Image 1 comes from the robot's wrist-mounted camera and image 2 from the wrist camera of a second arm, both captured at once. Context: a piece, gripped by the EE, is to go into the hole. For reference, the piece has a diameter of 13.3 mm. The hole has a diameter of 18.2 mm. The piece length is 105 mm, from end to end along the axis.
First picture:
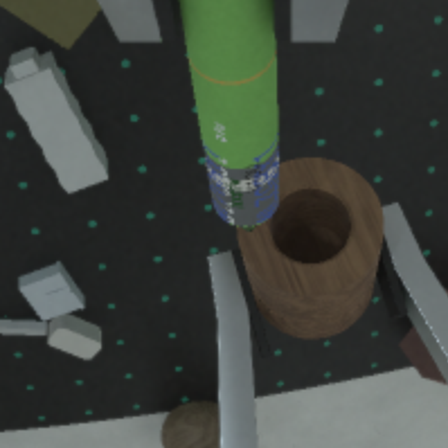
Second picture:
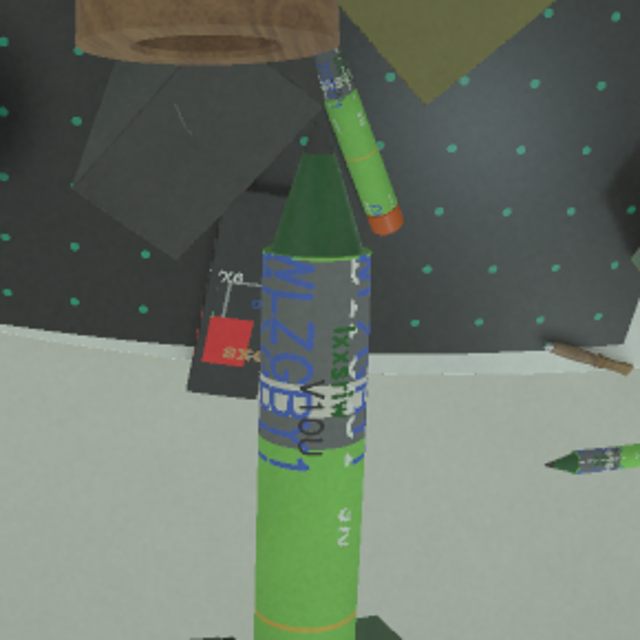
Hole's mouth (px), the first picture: (310, 224)
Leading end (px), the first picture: (249, 229)
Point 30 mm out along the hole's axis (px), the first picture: (308, 172)
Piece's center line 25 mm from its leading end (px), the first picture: (243, 176)
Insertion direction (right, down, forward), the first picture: [0.04, 0.55, 0.83]
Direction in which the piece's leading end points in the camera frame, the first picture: [0.01, 0.61, 0.79]
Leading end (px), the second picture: (319, 121)
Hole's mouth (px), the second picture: (207, 47)
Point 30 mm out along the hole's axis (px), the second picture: (211, 285)
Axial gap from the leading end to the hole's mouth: 0.0097 m
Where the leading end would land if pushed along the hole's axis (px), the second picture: (316, 44)
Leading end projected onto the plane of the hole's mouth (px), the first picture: (252, 243)
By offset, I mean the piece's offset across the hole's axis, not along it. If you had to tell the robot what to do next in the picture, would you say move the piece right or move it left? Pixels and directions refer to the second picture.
I'd say move it left.
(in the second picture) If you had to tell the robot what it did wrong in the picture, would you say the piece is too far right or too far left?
I'd say it's too far right.
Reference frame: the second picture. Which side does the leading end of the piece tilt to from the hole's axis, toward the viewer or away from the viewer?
Toward
